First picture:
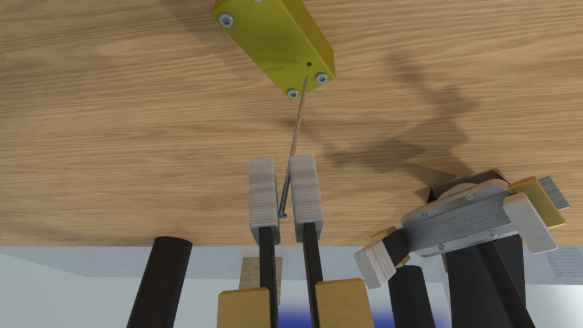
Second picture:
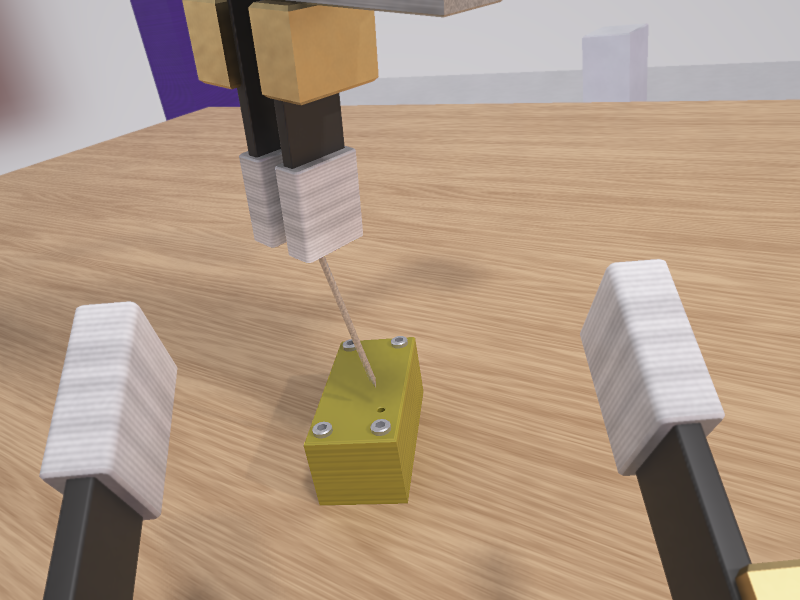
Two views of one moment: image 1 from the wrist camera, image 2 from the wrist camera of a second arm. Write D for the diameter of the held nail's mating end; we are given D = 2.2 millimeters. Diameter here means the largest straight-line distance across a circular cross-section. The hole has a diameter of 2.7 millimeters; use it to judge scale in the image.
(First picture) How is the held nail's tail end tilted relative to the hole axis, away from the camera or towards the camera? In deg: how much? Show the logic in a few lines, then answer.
If it were straight, the held nail would be seen about 38° from end-on
It's seen about 45° from end-on
Its tail end leans 45 - 38 = 7° away from the camera, so its tip points towards the camera
Answer: away, 7°
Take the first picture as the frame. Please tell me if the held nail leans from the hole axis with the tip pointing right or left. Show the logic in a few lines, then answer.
Tip at [307, 74]
50 mm back along its center line: [291, 160]
If it were straight, that would be at [306, 154]
The difference has a component of 15.5 px left
At about 2.41 px/mm, that's 15.5 / 2.41 = 6.4 mm
Its tail end leans asin(6.4 / 50) = 7° that way, so its tip points right
Answer: right
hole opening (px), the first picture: [309, 64]
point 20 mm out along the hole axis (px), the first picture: [308, 90]
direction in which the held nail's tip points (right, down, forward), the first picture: [0.17, -0.88, 0.45]
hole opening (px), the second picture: [381, 409]
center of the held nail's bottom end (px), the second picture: [375, 387]
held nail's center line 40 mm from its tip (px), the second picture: [332, 284]
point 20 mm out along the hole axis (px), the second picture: [371, 359]
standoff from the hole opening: 8.7 mm
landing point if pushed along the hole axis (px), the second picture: [379, 408]
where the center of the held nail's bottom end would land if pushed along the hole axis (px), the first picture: [307, 64]
